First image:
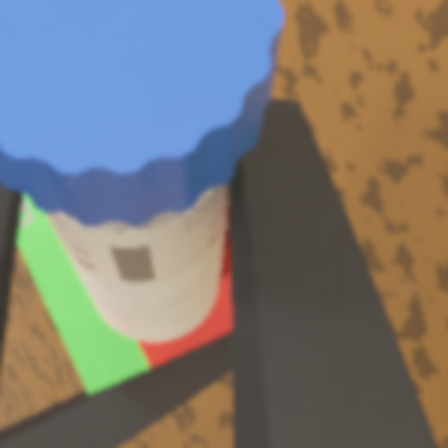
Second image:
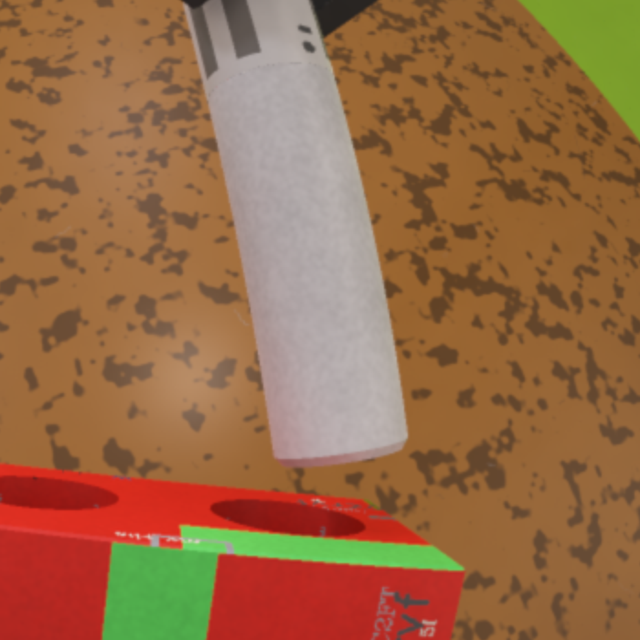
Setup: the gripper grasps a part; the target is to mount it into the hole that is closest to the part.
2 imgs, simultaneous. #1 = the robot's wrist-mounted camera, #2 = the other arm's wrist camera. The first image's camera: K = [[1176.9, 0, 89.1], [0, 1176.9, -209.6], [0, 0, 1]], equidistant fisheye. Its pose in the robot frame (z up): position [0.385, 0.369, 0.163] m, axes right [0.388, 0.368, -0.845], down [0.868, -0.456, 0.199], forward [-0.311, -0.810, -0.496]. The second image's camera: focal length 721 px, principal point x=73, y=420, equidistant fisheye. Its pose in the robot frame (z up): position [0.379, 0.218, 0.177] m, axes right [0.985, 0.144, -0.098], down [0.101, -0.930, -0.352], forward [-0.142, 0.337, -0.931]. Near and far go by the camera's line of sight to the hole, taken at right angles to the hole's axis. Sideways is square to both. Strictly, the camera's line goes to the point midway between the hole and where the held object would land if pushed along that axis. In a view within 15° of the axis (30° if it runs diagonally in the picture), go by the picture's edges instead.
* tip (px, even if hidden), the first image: x=154, y=281
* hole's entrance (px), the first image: x=169, y=230
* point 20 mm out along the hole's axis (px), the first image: x=176, y=238
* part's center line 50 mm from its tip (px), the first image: x=133, y=170
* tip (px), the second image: x=342, y=455
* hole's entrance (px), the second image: x=287, y=516
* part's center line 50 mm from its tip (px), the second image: x=253, y=24
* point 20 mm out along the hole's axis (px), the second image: x=308, y=339
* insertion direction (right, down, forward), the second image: [-0.09, 0.99, 0.10]
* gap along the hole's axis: 7.9 mm
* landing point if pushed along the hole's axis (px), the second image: x=331, y=527
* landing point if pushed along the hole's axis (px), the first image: x=153, y=275

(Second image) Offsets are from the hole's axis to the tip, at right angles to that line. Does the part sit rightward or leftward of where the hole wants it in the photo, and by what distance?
Rightward, 5.1 mm

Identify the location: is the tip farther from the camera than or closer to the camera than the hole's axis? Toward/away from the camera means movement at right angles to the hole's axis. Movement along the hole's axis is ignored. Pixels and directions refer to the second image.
closer

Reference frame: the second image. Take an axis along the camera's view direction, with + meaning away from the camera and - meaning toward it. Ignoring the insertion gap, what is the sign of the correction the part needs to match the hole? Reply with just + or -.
+
